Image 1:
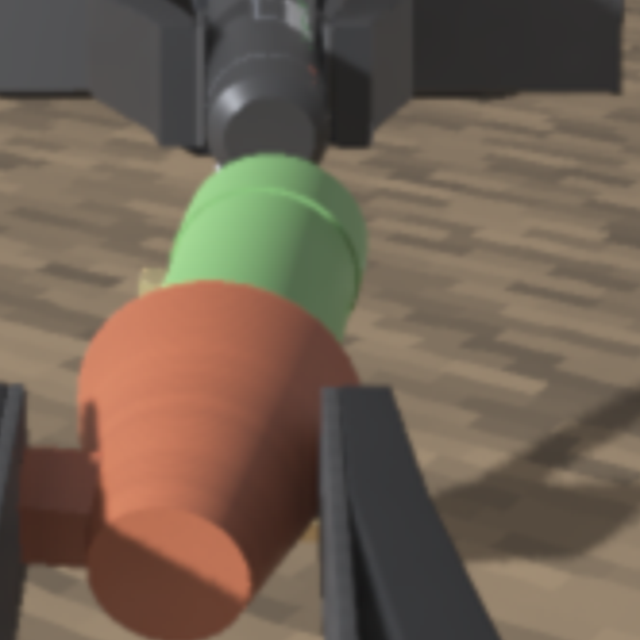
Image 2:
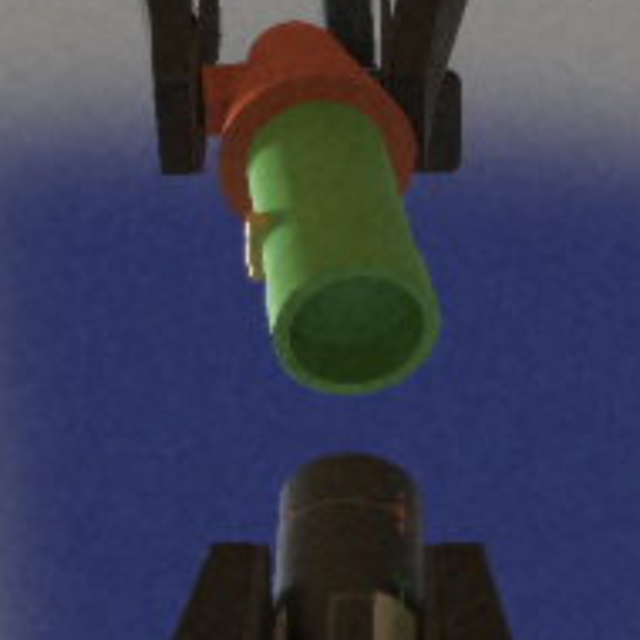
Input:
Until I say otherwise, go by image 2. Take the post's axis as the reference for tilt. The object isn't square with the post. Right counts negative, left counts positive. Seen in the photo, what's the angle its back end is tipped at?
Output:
9°
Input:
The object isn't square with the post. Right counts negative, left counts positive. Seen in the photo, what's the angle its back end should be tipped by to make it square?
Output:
-9°
